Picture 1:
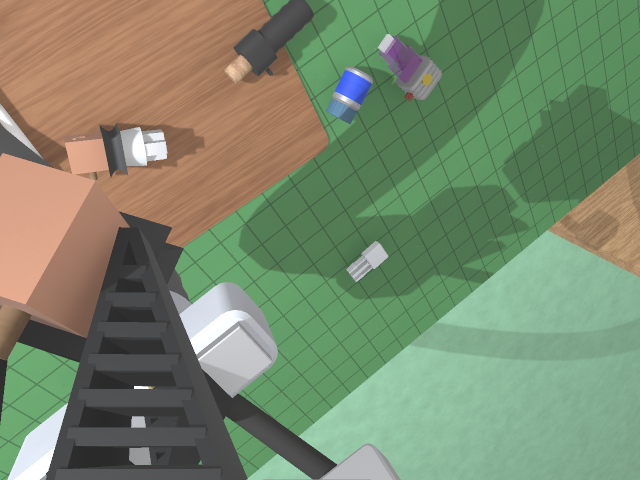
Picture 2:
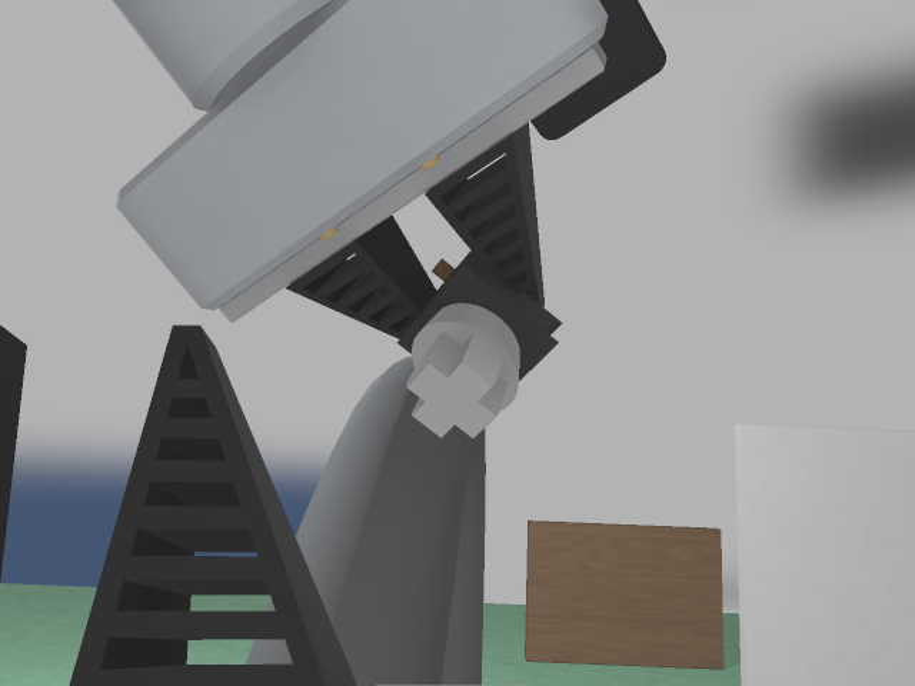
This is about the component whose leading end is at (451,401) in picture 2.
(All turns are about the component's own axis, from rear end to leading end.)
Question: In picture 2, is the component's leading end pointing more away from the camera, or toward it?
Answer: toward
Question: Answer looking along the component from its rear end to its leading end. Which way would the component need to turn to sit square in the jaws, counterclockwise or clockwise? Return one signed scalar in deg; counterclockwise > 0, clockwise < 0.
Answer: 17
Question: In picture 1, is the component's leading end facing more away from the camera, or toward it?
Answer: away
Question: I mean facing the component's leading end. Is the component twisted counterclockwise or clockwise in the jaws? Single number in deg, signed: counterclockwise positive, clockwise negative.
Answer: 17
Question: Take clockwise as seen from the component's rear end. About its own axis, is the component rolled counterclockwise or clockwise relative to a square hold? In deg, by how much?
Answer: clockwise, 17°
